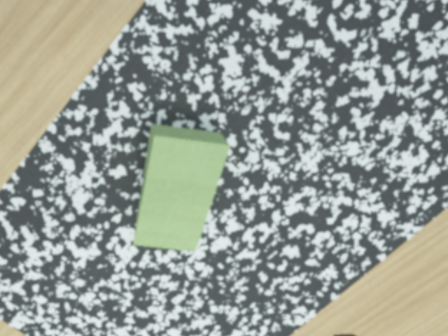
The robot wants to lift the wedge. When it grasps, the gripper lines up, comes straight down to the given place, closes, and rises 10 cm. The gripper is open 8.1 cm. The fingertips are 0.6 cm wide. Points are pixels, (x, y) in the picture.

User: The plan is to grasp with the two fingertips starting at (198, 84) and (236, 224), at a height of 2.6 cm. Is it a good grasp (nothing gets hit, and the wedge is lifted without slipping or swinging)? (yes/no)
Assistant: no
